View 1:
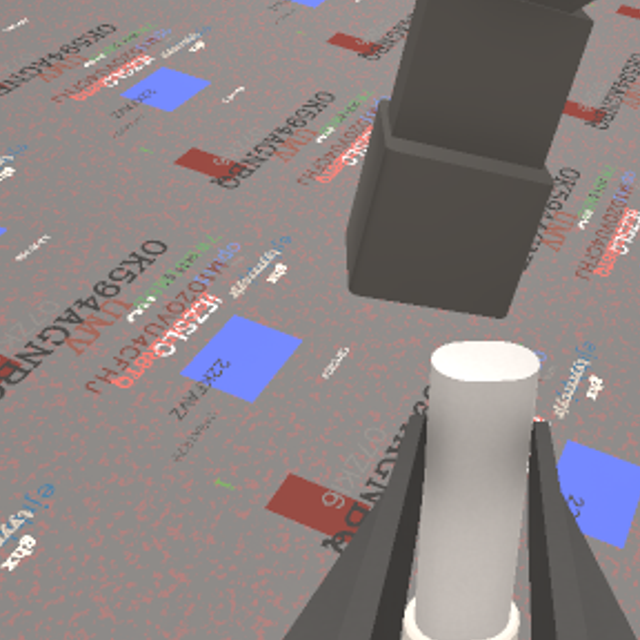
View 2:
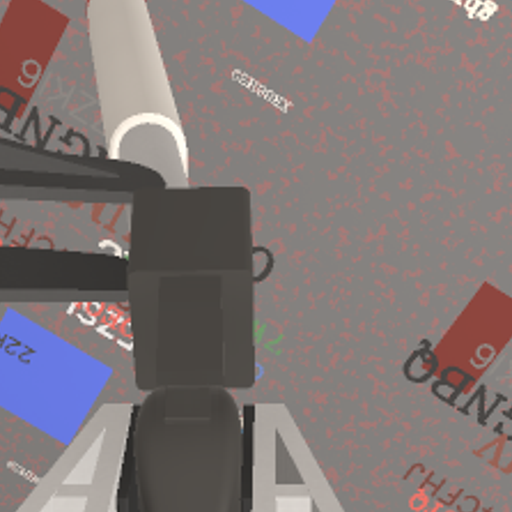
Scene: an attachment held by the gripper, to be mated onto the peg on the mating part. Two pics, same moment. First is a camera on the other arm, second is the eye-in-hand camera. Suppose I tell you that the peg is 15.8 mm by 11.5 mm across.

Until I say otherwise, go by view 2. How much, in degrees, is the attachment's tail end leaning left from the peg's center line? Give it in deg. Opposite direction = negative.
9
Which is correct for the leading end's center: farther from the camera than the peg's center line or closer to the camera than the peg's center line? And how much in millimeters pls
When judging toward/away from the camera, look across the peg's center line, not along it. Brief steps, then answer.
View 2: leading end at (193, 246), peg at (172, 269)
View 1: leading end at (423, 274), peg at (485, 360)
Let g be the gap along the axis, d the offset away from view 2's camera, and s the offset to the right in view 2
s ≈ 4.1 mm
In view 2 it looks -2.6 mm out along the axis: 0.44 g + 0.9 d - 0.02 s = -2.6
In view 1 it looks 11.0 mm out along the axis: 0.87 g + 0.19 d + 0.45 s = 11.0
Solving: g = 12.5 mm, d = -8.9 mm
So: closer, 8.9 mm
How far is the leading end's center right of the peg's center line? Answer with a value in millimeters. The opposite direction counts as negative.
4.1
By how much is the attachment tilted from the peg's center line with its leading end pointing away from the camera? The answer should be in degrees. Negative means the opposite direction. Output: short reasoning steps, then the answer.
Leading end at (193, 246)
50 mm back along its center line: (191, 480)
If it were straight, that would be at (237, 417)
The difference has a component of 56.0 px farther from the camera
At about 6.71 px/mm, that's 56.0 / 6.71 = 8.3 mm
Its tail end leans asin(8.3 / 50) = 10° that way, so its leading end points closer to the camera
So: -10
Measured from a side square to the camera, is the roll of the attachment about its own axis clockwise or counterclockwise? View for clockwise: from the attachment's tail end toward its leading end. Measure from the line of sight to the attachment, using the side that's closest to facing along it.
counterclockwise
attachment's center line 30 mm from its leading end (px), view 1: (485, 72)
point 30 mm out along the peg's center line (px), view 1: (504, 160)
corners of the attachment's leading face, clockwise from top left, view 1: (344, 230), (487, 257), (507, 321), (347, 295)
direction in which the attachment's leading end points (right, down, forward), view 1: [-0.31, 0.85, 0.42]
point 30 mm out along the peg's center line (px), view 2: (192, 357)
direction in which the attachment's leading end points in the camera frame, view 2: [-0.04, -0.69, 0.73]
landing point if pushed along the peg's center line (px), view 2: (185, 214)
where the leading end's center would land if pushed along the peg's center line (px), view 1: (419, 353)
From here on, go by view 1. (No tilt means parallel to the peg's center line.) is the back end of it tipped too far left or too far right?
right
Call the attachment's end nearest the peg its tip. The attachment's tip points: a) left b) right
a
